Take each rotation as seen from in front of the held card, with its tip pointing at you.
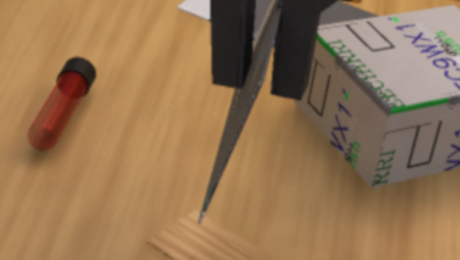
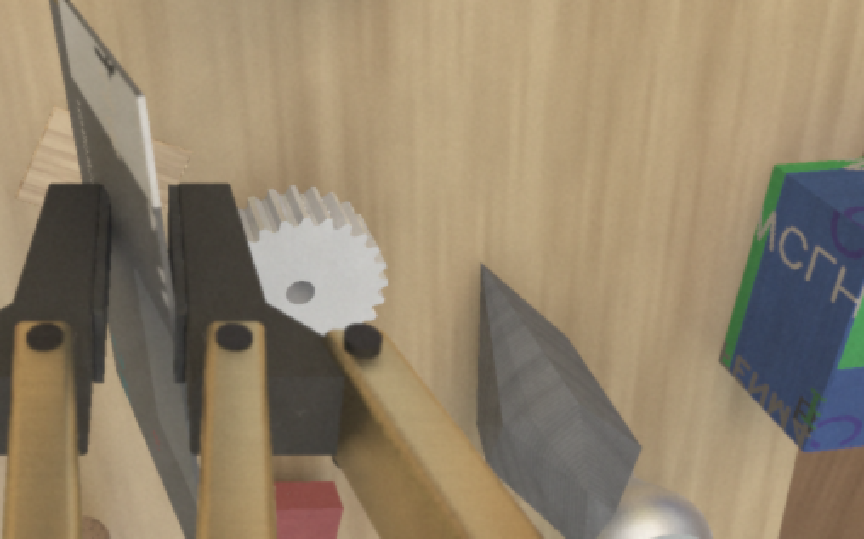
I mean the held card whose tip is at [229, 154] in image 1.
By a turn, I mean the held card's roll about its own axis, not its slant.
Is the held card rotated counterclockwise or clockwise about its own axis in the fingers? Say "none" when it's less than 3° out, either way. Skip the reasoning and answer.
clockwise

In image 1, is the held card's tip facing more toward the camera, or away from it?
toward
